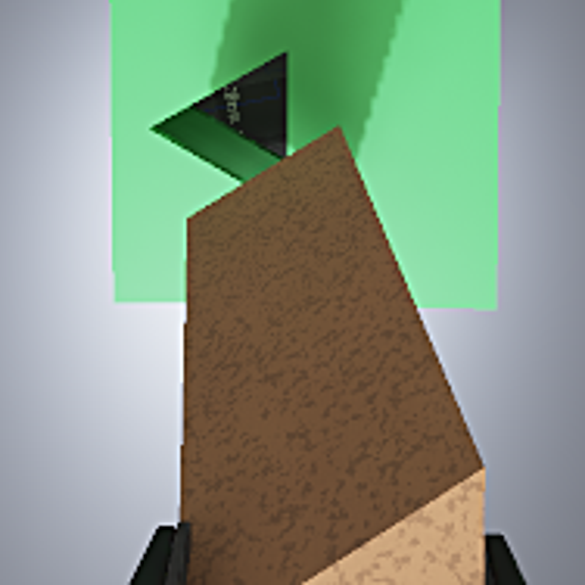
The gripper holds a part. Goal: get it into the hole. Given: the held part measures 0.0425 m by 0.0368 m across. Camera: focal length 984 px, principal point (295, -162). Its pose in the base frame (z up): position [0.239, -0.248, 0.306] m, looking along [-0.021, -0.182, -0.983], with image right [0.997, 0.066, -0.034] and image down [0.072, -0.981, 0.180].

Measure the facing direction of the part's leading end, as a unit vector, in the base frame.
[-0.12, -0.14, -0.98]
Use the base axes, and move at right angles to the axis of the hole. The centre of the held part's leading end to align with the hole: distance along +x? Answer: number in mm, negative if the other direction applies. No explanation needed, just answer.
-14.4
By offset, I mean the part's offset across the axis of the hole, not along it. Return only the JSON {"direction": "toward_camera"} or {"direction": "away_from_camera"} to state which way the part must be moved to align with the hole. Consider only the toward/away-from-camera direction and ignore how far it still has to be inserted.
{"direction": "toward_camera"}
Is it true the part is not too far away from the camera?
No
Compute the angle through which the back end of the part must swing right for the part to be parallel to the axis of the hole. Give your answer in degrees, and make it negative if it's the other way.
-7.5
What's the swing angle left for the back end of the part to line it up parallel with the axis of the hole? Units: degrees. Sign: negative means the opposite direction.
+7.5
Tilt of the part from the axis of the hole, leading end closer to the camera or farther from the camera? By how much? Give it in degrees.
Farther, 1.5 degrees
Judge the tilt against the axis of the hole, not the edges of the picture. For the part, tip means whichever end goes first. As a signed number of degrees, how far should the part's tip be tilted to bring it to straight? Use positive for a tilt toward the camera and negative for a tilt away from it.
+1.5°
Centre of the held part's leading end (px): (289, 213)
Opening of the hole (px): (241, 129)
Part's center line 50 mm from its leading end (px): (313, 325)
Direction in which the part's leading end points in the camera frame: [-0.10, -0.05, 0.99]
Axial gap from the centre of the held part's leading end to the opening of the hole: 23.8 mm
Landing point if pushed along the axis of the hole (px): (292, 174)
